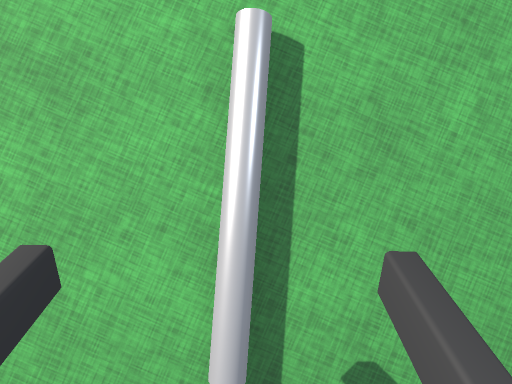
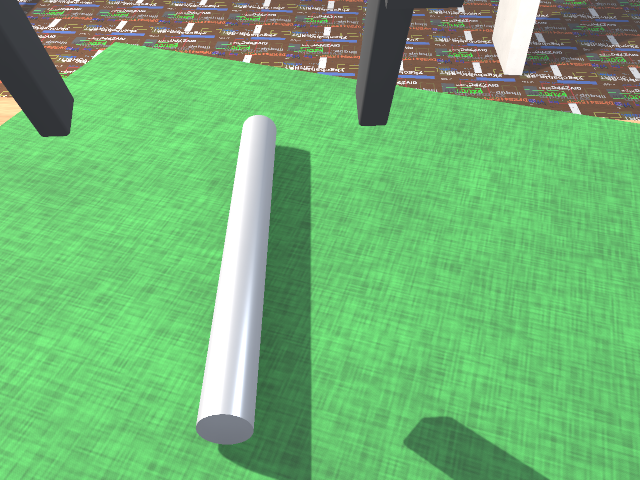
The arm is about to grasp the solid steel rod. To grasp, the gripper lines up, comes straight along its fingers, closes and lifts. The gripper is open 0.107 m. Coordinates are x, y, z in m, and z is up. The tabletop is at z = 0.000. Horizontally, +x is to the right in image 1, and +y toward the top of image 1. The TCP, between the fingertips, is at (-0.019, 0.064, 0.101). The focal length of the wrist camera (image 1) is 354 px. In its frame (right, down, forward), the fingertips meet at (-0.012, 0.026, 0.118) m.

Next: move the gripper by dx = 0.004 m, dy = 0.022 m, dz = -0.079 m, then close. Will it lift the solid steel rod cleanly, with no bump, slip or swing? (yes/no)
no

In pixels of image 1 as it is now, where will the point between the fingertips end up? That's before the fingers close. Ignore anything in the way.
(239, 202)

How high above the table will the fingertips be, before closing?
0.022 m
